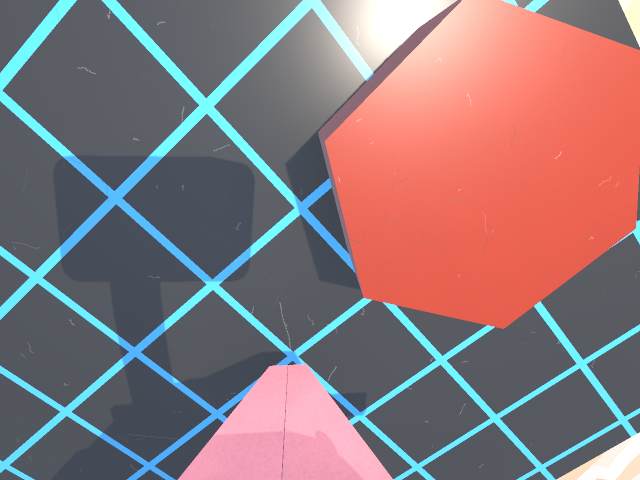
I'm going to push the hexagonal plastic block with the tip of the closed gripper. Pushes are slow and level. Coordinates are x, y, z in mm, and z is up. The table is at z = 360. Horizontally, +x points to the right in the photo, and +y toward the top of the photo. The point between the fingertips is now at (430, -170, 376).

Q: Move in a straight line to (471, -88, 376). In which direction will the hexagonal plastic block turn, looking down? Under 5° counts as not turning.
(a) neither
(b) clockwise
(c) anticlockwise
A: b
